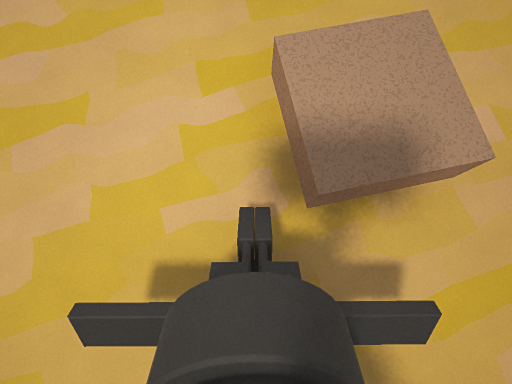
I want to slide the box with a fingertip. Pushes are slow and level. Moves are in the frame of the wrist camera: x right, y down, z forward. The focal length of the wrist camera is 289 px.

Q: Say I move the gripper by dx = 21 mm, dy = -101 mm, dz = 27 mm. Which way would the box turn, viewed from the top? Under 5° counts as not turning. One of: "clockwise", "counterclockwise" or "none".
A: clockwise
